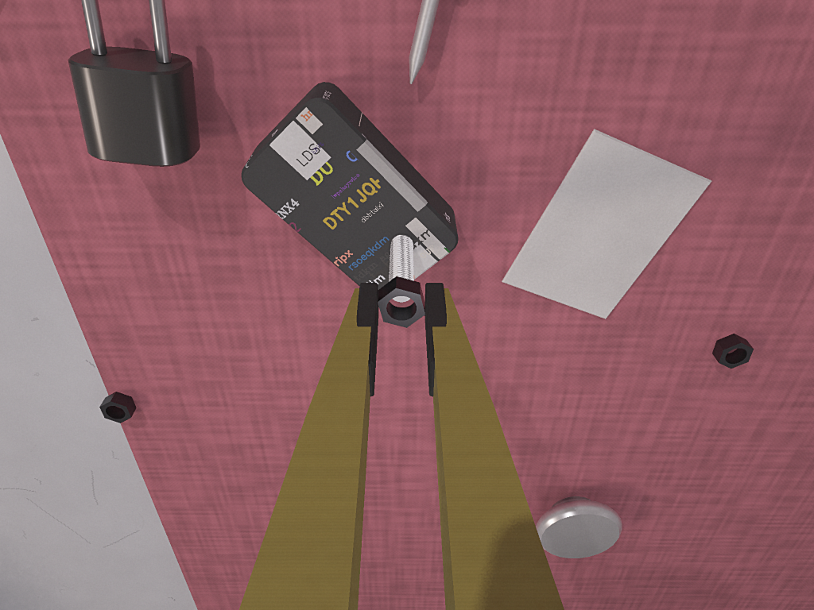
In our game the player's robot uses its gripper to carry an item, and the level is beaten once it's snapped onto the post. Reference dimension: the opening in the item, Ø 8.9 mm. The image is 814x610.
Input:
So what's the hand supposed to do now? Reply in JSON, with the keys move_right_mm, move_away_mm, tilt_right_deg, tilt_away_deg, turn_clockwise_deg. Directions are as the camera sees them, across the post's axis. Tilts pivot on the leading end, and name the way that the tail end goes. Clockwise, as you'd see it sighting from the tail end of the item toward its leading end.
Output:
{"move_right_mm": -0.2, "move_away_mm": -0.4, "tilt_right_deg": 0, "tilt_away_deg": 0, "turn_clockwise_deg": 0}
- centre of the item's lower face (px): [401, 295]
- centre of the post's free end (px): [401, 292]
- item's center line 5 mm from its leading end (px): [401, 305]
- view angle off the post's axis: 34 degrees
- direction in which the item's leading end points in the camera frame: [0.01, -0.58, 0.81]
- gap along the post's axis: 1 mm
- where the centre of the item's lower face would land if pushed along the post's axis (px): [401, 293]
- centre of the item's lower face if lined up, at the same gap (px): [401, 294]
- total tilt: 1 degree
